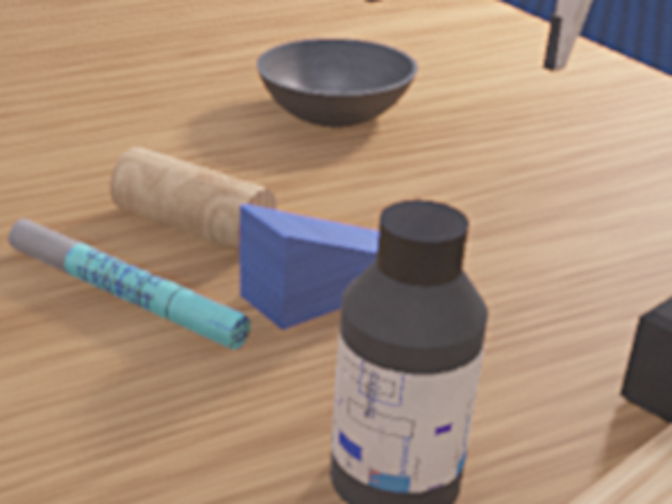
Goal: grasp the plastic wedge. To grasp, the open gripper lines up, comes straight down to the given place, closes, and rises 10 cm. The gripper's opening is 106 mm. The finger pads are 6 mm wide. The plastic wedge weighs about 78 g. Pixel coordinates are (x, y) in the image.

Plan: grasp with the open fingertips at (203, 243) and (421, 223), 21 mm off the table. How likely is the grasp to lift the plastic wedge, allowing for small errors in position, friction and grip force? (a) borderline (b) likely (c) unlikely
c
